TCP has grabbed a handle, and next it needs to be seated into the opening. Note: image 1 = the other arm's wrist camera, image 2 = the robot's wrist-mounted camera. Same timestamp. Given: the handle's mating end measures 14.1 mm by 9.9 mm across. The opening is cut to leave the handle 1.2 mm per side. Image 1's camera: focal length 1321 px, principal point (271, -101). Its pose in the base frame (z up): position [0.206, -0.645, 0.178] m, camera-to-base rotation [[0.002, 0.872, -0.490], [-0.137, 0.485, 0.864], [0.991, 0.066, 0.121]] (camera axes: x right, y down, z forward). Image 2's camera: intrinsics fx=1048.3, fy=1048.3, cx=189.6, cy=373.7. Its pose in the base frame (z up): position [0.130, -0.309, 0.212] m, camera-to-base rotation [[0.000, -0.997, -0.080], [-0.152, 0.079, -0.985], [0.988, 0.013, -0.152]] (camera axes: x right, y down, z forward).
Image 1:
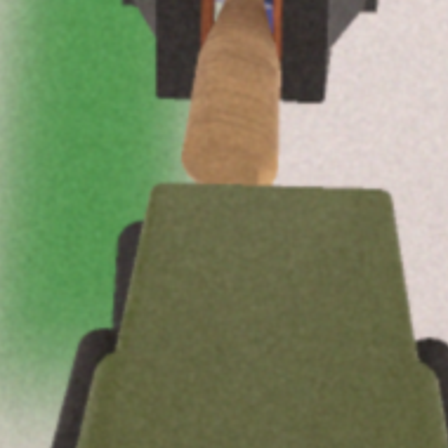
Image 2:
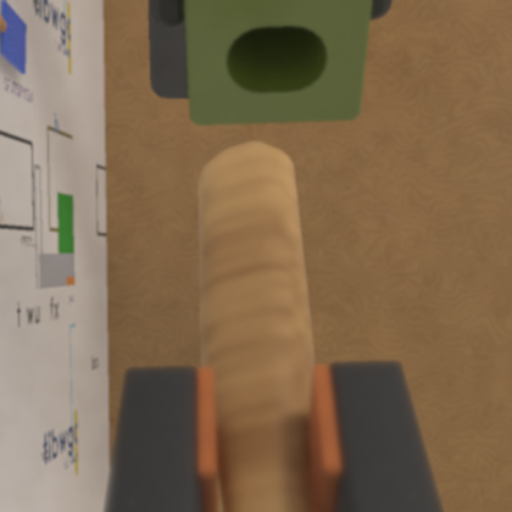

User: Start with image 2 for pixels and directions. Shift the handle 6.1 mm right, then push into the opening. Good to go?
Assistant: Not yet. Twist the handle 18° clockwise, as seen from its tail end. Then make that move, and guide it straight in.
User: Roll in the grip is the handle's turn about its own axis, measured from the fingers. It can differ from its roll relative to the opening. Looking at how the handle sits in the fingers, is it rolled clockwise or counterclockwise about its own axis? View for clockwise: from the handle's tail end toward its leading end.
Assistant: counterclockwise
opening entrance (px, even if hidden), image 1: (269, 277)
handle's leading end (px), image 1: (228, 174)
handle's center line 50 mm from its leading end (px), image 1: (241, 43)
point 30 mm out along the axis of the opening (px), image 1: (272, 165)
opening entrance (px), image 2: (276, 60)
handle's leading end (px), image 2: (245, 160)
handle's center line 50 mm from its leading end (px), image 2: (261, 424)
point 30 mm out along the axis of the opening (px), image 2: (288, 176)
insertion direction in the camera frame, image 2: [0.00, -0.75, 0.66]
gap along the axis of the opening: 24.3 mm
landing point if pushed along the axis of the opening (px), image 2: (239, 68)
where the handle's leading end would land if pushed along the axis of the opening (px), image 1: (219, 265)
